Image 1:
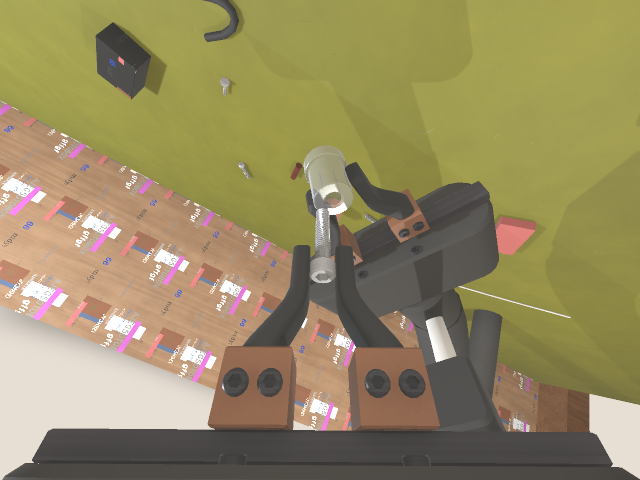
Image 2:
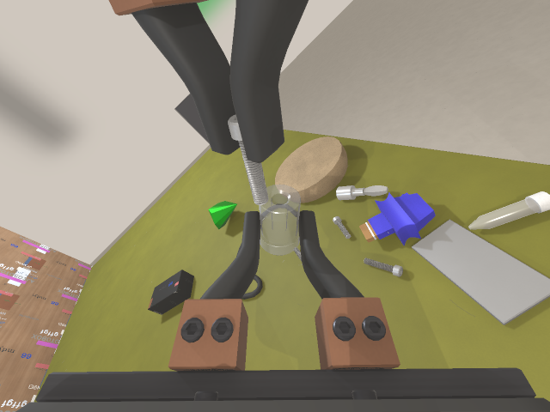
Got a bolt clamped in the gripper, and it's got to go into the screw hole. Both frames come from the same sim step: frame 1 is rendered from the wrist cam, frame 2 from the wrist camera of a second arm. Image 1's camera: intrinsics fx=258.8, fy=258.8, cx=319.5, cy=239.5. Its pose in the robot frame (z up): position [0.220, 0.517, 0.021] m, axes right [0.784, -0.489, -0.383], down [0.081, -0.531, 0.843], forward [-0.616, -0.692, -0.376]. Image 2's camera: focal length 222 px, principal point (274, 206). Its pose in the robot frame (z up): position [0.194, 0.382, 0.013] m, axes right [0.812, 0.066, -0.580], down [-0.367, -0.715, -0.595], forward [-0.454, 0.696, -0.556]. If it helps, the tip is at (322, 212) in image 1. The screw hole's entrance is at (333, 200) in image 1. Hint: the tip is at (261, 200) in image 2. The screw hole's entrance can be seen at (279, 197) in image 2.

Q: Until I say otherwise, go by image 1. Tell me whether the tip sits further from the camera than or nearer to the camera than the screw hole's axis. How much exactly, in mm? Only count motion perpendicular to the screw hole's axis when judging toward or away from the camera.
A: further, 5 mm
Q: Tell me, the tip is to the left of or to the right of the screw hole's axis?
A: left
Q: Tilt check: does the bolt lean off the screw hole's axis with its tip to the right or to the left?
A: right
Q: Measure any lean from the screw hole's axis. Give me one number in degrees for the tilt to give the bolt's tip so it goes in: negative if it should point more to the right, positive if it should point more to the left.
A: +8°
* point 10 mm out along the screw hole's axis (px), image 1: (338, 216)
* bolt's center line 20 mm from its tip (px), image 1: (322, 248)
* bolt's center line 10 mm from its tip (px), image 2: (256, 180)
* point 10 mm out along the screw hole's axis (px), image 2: (279, 178)
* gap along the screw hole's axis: 1 mm
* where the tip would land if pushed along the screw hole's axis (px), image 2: (261, 201)
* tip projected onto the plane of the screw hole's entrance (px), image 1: (322, 211)
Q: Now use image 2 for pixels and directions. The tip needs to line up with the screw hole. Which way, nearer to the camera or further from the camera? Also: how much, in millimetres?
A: further, 2 mm
